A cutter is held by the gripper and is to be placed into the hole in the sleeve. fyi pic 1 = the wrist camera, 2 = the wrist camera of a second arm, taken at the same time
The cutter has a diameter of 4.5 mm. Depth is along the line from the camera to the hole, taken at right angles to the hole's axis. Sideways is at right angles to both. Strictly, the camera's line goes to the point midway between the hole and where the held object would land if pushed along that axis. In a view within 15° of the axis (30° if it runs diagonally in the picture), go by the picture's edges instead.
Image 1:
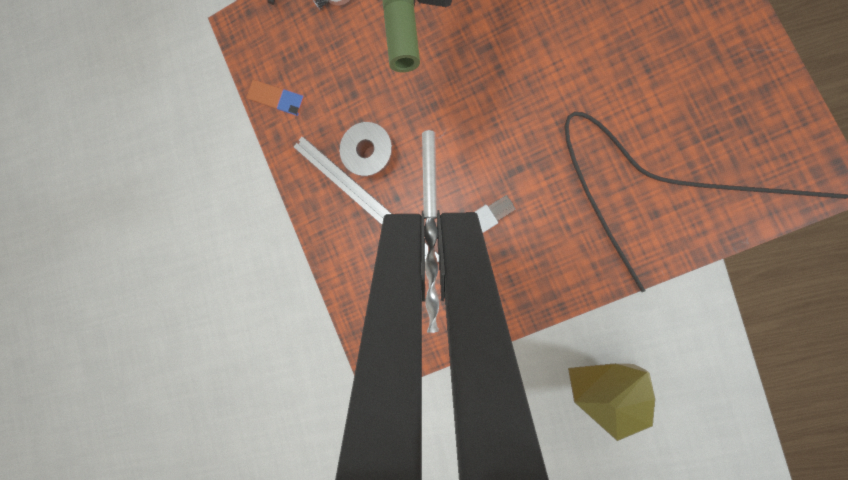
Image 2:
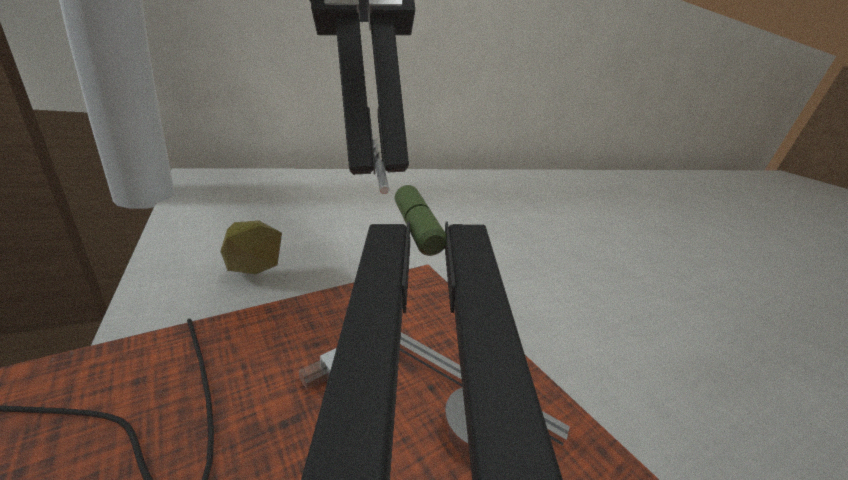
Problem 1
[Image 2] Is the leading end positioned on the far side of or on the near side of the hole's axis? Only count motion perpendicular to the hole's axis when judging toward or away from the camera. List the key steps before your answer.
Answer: Image 2: leading end at (384, 190), hole at (407, 196)
Image 1: leading end at (428, 132), hole at (404, 64)
Let g be the gap along the axis, d the offset away from image 2's camera, and s the offset to the right in image 2
s ≈ -7.1 mm
In image 2 it looks 7.4 mm out along the axis: 0.47 g - 0.88 d - 0.05 s = 7.4
In image 1 it looks 20.8 mm out along the axis: 0.87 g + 0.46 d - 0.19 s = 20.8
Solving: g = 20.7 mm, d = 3.1 mm
Answer: far side
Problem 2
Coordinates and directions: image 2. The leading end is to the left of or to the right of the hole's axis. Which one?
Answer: left
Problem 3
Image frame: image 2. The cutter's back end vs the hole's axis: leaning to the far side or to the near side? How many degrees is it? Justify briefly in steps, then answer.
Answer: Leading end at (384, 190)
50 mm back along its center line: (376, 149)
If it were straight, that would be at (368, 155)
The difference has a component of 1.8 px to the near side
At about 1.75 px/mm, that's 1.8 / 1.75 = 1.0 mm
Its back end leans asin(1.0 / 50) = 1° that way, so its leading end points to the far side
Answer: near side, 1°
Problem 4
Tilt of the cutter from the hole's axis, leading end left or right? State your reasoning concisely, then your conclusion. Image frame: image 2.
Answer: Leading end at (384, 190)
50 mm back along its center line: (376, 149)
If it were straight, that would be at (368, 155)
The difference has a component of 9.3 px right
At about 1.78 px/mm, that's 9.3 / 1.78 = 5.2 mm
Its back end leans asin(5.2 / 50) = 6° that way, so its leading end points left
Answer: left
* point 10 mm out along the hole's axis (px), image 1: (408, 94)
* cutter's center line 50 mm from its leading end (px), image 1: (432, 284)
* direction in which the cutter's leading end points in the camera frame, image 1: [-0.02, -0.99, 0.11]
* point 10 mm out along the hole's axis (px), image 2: (401, 186)
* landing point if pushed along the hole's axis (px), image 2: (394, 210)
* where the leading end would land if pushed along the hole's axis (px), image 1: (421, 71)
